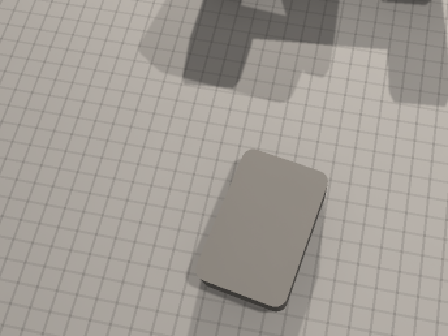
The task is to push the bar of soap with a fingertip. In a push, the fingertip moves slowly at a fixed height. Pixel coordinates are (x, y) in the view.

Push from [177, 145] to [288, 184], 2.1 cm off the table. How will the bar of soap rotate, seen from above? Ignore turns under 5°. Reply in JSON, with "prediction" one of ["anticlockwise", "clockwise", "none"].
{"prediction": "clockwise"}
